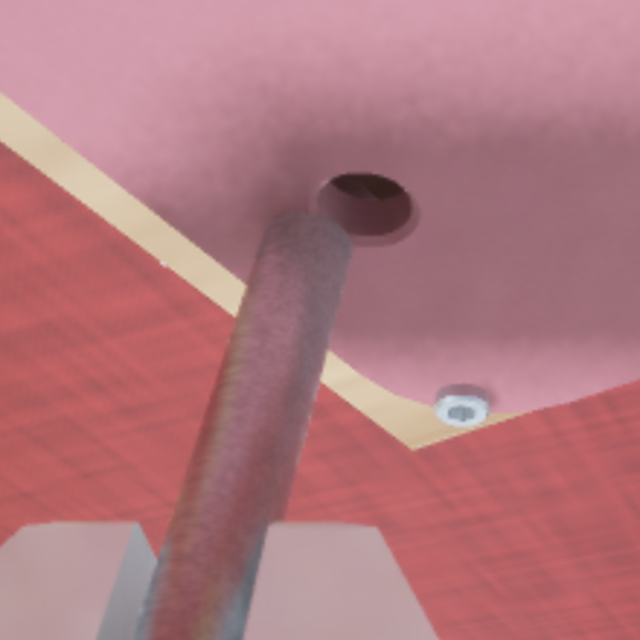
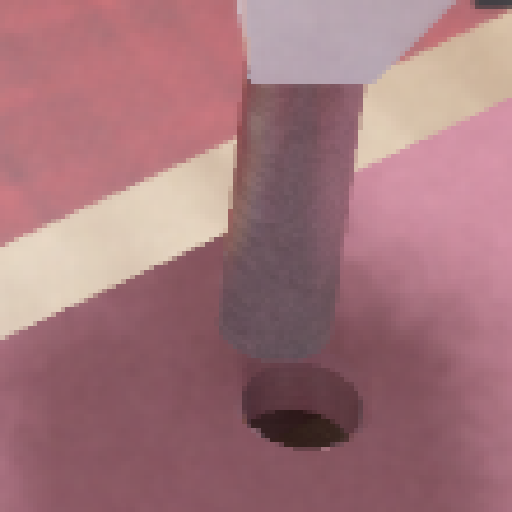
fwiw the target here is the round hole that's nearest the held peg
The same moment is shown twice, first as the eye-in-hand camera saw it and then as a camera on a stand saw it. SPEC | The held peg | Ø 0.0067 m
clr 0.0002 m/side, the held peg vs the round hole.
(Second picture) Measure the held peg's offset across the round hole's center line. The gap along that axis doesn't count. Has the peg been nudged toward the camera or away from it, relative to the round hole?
Away from it

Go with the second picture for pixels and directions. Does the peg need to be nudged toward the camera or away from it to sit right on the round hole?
Toward it

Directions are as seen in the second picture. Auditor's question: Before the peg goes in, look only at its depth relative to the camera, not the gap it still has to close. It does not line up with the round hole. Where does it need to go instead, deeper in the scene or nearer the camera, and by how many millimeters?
Nearer the camera, 3.7 mm

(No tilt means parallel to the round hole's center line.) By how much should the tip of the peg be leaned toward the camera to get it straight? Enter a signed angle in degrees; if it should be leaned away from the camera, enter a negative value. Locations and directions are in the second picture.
-6°

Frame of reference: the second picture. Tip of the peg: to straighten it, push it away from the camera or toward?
Away

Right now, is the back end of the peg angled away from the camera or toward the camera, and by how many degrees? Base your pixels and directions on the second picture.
Away from the camera, 6 degrees

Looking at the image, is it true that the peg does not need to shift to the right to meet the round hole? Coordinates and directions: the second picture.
No
